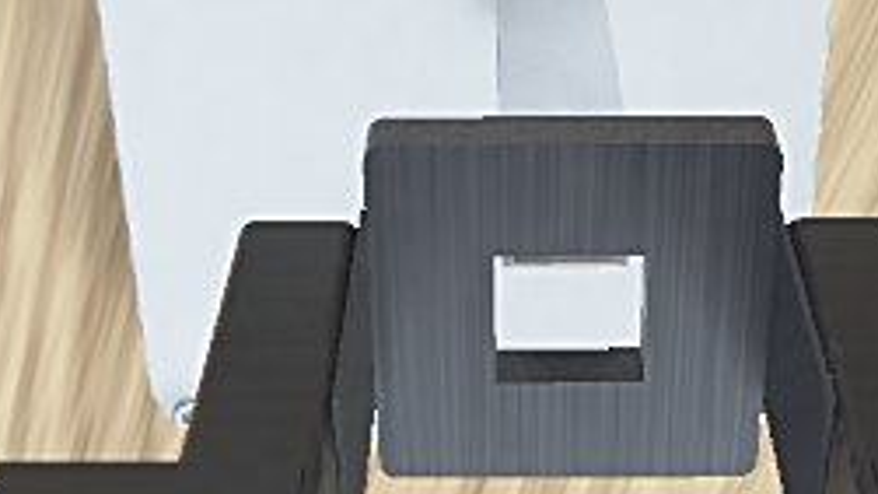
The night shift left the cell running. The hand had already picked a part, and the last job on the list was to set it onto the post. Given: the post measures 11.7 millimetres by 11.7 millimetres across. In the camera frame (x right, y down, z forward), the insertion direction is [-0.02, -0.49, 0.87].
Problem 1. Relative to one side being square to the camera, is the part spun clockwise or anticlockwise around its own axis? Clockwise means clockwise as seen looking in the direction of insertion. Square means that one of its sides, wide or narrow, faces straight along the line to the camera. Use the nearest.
clockwise
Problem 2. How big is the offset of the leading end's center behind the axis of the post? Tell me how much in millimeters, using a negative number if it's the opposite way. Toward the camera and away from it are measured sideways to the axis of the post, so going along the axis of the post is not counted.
1.2
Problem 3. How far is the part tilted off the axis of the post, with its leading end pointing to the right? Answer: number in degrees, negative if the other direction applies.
1
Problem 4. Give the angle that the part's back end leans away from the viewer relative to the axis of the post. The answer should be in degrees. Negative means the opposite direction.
1
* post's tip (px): (566, 218)
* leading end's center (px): (568, 287)
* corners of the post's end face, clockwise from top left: (513, 172), (620, 171), (617, 262), (514, 264)
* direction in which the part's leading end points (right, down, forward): [0.00, -0.50, 0.87]
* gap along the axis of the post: 9.8 mm
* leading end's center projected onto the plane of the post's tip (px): (563, 229)
